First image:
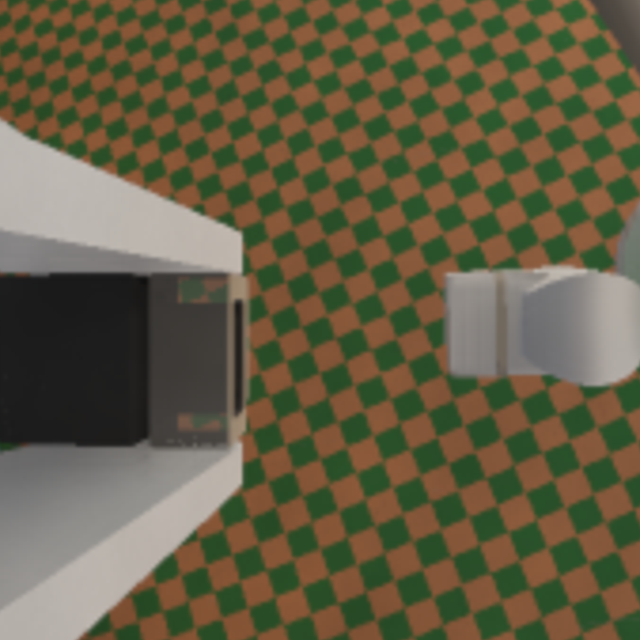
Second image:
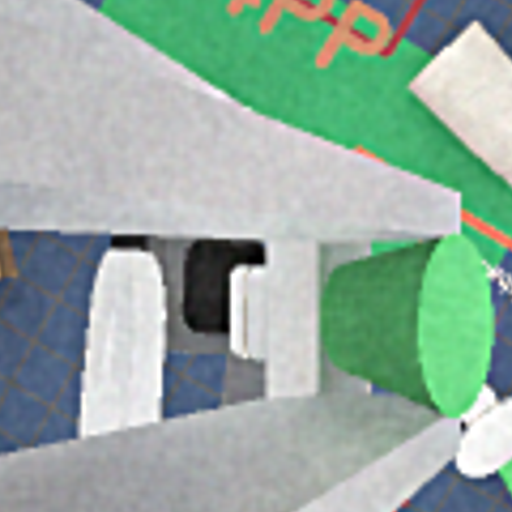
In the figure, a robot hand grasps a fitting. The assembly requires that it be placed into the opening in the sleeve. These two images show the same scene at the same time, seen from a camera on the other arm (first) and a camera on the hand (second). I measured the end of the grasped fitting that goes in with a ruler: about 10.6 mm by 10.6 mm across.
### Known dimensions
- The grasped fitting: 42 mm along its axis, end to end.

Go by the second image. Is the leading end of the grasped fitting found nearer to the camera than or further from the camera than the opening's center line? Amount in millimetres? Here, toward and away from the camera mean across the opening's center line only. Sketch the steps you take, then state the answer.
The second image: tip at [270, 311], opening at [227, 287]
The first image: tip at [447, 323], opening at [238, 357]
Let g be the gap along the axis, d the offset away from the second image's camera, and s the offset downward in the second image
s ≈ 3.0 mm
In the second image it looks 5.0 mm out along the axis: 0.38 g + 0.92 d - 0.02 s = 5.0
In the first image it looks 22.1 mm out along the axis: 0.99 g + 0.01 d - 0.11 s = 22.1
Solving: g = 22.7 mm, d = -3.9 mm
=> Nearer, 3.9 mm

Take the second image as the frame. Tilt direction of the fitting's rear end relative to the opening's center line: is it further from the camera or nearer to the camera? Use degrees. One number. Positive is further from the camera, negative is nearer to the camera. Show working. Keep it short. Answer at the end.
Tip at [270, 311]
30 mm back along its center line: [389, 320]
If it were straight, that would be at [398, 314]
The difference has a component of 8.3 px nearer to the camera
At about 8.97 px/mm, that's 8.3 / 8.97 = 0.9 mm
Its rear end leans asin(0.9 / 30) = 2° that way, so its tip points further from the camera
=> -2
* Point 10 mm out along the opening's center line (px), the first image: [330, 357]
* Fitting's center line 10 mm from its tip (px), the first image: [540, 320]
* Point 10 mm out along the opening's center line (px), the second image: [257, 286]
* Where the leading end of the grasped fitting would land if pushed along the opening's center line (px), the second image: [200, 309]
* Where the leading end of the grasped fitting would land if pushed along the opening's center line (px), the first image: [235, 323]
